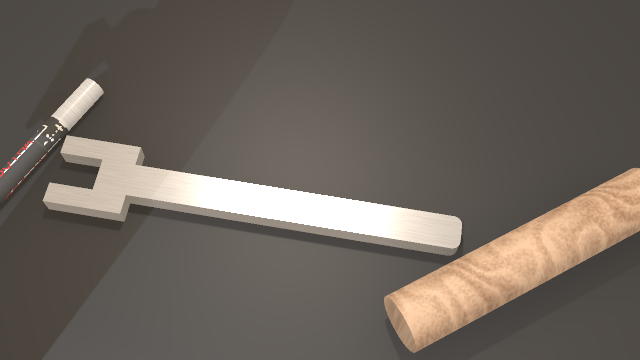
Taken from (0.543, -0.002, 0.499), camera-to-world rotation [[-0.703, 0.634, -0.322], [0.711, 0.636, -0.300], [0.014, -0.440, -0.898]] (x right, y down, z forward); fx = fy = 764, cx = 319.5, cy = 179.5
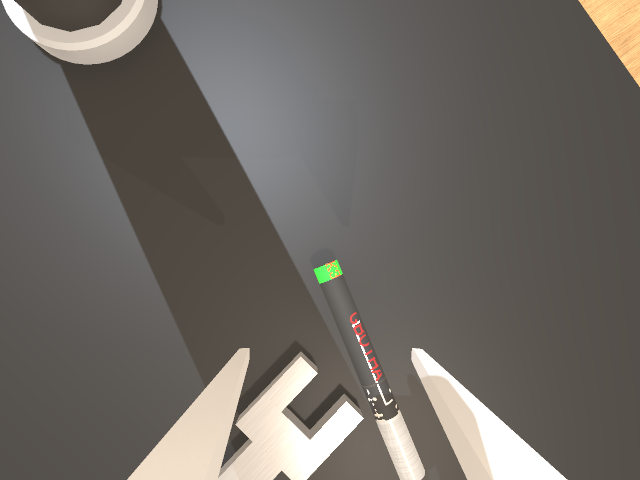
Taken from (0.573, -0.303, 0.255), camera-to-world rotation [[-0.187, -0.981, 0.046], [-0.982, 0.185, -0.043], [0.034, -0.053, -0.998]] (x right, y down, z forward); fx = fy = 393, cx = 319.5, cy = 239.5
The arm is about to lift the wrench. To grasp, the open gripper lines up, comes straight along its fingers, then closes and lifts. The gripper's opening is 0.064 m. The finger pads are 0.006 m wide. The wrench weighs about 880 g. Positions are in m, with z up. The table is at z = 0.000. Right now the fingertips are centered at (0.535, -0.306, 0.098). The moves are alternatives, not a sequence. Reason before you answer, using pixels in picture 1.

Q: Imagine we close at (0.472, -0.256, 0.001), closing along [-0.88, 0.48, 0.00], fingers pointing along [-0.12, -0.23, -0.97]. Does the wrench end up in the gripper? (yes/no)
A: Open fingertips: (82, 208) and (171, 186)
Their height above the table: 0.001 m
Way in: a finger hits the wrench at (169, 185).
Answer: no

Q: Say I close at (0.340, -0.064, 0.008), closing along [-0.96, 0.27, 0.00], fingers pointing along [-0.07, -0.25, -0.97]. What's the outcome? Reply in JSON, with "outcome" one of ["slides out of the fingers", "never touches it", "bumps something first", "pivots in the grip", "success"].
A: Open fingertips: (414, 271) and (491, 228)
Their height above the table: 0.008 m
Way in: clear.
The fingers overlap it by 0.006 m from their tips.
They meet a corner or a slope.
That's too steep for friction to hold.
Answer: {"outcome": "slides out of the fingers"}
